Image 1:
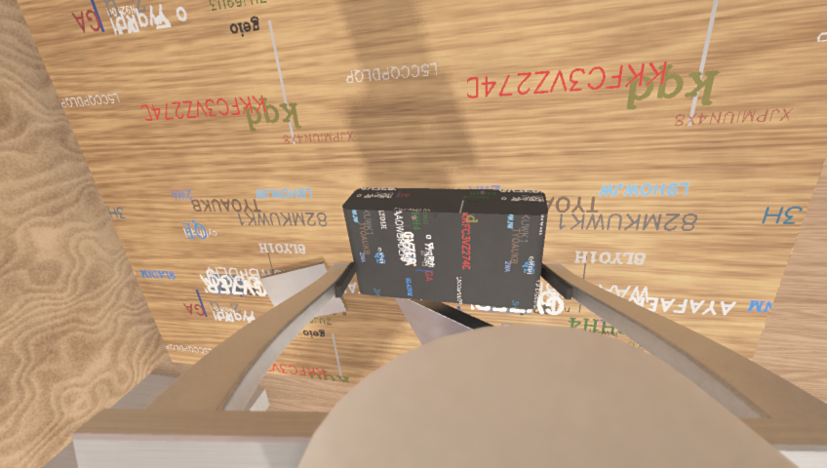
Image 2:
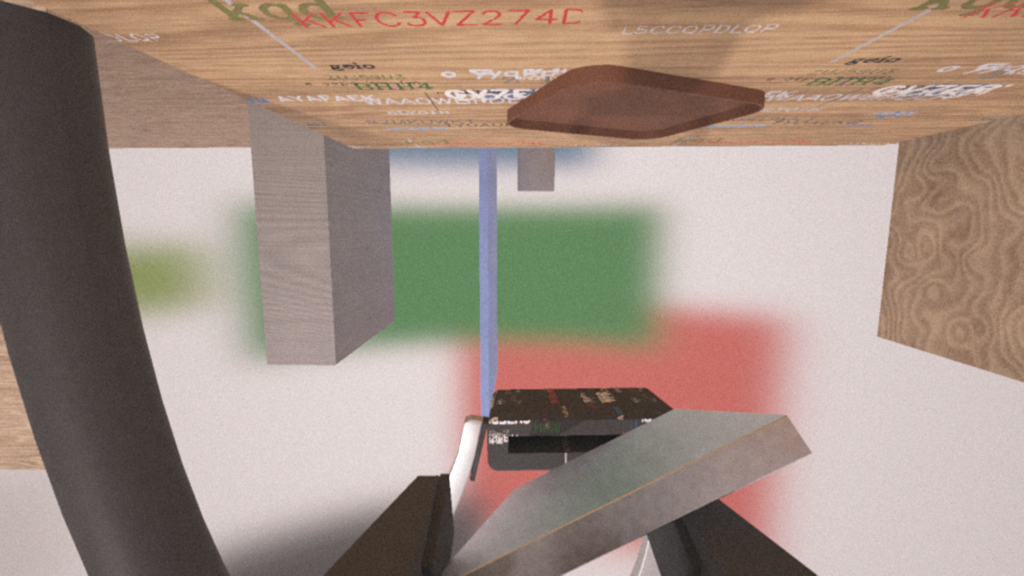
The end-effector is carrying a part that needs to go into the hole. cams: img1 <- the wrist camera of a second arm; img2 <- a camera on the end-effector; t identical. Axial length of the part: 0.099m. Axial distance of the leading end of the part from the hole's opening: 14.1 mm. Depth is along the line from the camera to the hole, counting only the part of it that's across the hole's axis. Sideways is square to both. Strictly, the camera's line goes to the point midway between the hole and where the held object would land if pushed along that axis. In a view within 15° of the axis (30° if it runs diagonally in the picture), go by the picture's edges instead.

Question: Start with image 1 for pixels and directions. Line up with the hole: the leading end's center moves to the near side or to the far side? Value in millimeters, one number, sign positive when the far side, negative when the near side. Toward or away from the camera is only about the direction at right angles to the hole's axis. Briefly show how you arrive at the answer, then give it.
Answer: Image 1: leading end at (443, 309), hole at (442, 287)
Image 2: leading end at (598, 457), hole at (591, 443)
Let g be the gap along the axis, d the offset away from image 1's camera, and s the offset to the right in image 1
s ≈ 0.1 mm
In image 1 it looks 10.8 mm out along the axis: 0.77 g - 0.64 d = 10.8
In image 2 it looks 0.0 mm across the axis (right is positive): 0.58 d - 0.81 s = 0.0
Solving: g = 14.1 mm, d = 0.1 mm
Answer: -0.1
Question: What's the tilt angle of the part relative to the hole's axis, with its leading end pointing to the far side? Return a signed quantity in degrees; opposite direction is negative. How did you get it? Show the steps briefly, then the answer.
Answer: Leading end at (443, 309)
20 mm back along its center line: (452, 329)
If it were straight, that would be at (445, 337)
The difference has a component of 6.6 px to the far side
At about 1.4 px/mm, that's 6.6 / 1.4 = 4.7 mm
Its tail end leans asin(4.7 / 20) = 14° that way, so its leading end points to the near side
Answer: -14
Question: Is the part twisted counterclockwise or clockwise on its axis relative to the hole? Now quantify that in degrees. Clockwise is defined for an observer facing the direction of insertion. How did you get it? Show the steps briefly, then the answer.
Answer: Across its leading end, its midline runs from (440, 314) to (446, 304)
Matched to the hole, that would run from (442, 315) to (444, 303)
So it's rolled about 26° counterclockwise
Answer: Counterclockwise, 26°
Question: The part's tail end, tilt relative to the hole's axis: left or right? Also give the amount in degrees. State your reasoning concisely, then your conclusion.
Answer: Leading end at (443, 309)
20 mm back along its center line: (452, 329)
If it were straight, that would be at (445, 337)
The difference has a component of 7.8 px right
At about 1.86 px/mm, that's 7.8 / 1.86 = 4.2 mm
Its tail end leans asin(4.2 / 20) = 12° that way, so its leading end points left
Answer: Right, 12°
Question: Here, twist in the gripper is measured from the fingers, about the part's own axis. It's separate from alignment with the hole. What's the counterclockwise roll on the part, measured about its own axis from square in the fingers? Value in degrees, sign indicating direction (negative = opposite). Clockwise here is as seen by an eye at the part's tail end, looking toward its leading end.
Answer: 25
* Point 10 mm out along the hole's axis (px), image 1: (443, 303)
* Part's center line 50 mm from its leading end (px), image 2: (601, 478)
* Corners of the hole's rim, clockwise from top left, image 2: (507, 436), (675, 433), (676, 451), (508, 453)
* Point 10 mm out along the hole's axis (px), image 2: (596, 453)
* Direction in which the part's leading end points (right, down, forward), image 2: [0.18, 0.27, 0.95]
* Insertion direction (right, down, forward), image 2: [0.01, 0.00, 1.00]
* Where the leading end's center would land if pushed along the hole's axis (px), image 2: (591, 443)
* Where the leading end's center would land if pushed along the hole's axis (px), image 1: (442, 287)
